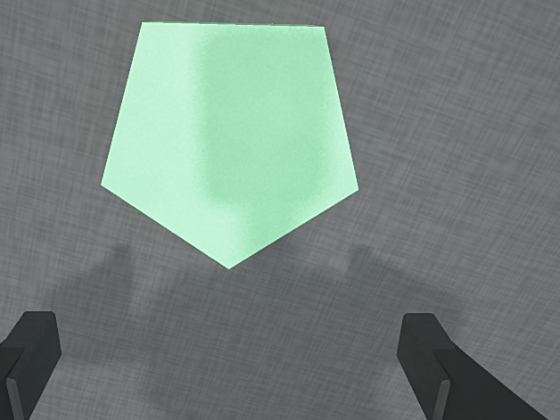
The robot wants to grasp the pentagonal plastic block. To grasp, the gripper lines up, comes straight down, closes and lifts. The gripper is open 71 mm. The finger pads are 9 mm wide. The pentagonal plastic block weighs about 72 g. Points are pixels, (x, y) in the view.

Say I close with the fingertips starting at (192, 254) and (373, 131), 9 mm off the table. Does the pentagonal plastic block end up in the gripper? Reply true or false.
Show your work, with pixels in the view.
Way in: clear.
The fingers overlap it by 12 mm from their tips.
Width at the pads: 54 mm
Once gripped, the pads press on it about 20° from head-on.
Weight: about 72 g
Center of mass: (231, 137), 25 mm horizontally from the middle of where it's gripped
The pads can hold that.
Answer: true
